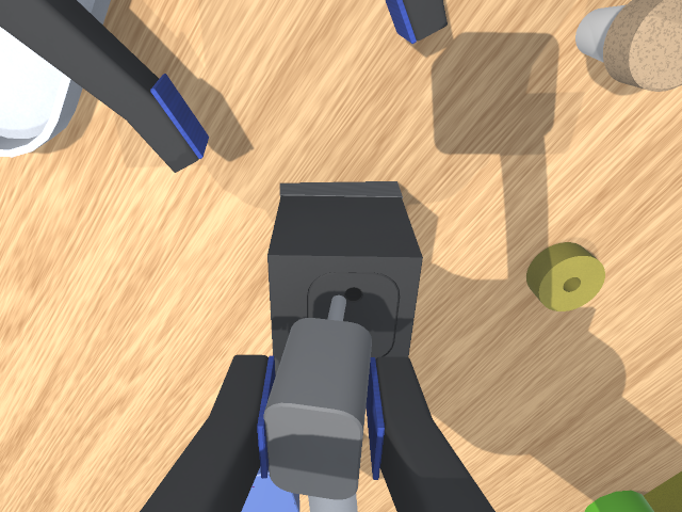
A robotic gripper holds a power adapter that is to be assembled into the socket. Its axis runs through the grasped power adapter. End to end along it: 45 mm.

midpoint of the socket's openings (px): [352, 319]
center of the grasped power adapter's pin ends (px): [338, 323]
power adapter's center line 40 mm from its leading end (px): [316, 435]
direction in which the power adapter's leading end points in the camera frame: [0.15, -0.54, 0.83]
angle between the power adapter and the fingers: 9.8°
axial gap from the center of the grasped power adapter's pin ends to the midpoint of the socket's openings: 2 mm
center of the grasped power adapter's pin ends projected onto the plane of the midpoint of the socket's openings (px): [338, 318]
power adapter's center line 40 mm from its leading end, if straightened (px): [341, 431]

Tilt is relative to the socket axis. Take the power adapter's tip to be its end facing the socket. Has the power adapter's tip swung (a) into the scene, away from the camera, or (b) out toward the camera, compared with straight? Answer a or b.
b

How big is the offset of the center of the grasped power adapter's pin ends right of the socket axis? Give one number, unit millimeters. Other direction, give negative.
-4

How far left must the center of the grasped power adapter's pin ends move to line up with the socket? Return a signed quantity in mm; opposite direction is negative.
-4

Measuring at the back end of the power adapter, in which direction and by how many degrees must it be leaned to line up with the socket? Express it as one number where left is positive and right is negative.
-8.8°

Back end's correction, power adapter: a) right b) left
a

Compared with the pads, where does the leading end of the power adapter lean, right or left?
right

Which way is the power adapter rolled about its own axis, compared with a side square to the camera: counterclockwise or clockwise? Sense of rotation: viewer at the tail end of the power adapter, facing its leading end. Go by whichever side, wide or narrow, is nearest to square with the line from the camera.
counterclockwise
